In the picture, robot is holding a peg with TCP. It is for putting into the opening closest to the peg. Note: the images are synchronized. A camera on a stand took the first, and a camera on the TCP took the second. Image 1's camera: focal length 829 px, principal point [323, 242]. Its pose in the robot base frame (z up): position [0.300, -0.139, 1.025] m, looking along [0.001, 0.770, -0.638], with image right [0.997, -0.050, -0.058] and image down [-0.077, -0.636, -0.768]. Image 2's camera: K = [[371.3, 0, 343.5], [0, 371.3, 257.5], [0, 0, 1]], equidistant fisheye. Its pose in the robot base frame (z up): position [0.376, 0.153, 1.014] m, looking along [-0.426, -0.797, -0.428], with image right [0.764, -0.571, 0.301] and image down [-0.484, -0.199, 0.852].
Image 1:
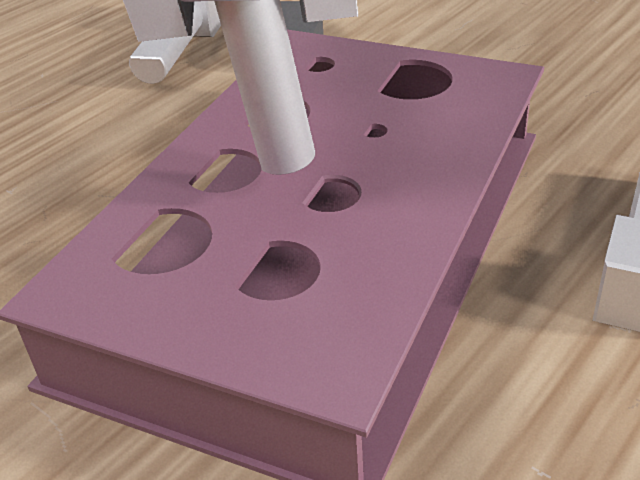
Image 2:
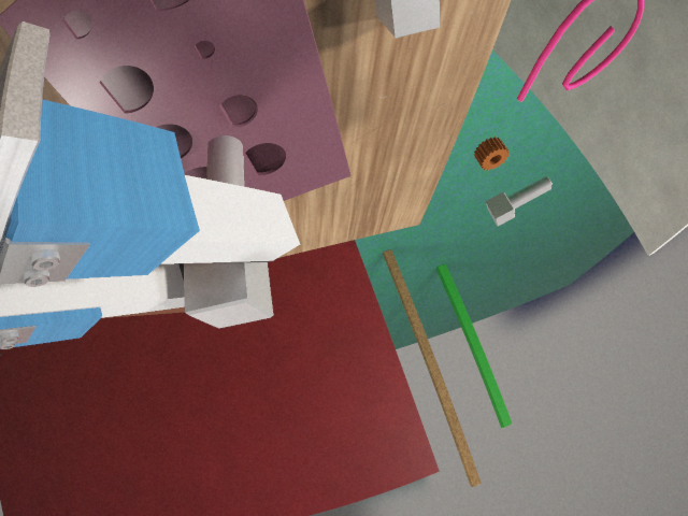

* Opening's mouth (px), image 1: [330, 192]
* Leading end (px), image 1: [287, 159]
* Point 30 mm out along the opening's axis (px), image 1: [324, 108]
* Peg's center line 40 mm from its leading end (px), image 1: [255, 35]
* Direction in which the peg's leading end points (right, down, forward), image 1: [0.19, 0.77, 0.61]
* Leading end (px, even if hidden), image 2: [224, 147]
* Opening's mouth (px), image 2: [237, 111]
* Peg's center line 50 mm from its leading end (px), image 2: [226, 244]
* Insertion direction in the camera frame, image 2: [-0.30, -0.85, 0.43]
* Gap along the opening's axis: 13.8 mm
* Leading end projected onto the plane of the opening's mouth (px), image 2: [221, 128]
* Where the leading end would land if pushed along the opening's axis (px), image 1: [290, 196]
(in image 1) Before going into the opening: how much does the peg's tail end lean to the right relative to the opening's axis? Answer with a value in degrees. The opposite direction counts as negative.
-7
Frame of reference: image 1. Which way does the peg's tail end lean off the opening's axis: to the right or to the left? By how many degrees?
Left, 7°
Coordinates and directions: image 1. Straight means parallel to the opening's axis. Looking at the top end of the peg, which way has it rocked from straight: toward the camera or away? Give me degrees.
Away from the camera, 2°
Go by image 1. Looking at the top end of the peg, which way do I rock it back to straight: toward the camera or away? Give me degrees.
Toward the camera, 2°
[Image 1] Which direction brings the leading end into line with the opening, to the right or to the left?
Right
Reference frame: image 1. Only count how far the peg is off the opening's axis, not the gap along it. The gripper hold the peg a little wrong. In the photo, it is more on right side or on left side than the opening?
Left side
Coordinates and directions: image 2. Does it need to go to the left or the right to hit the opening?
right
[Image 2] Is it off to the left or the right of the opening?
left
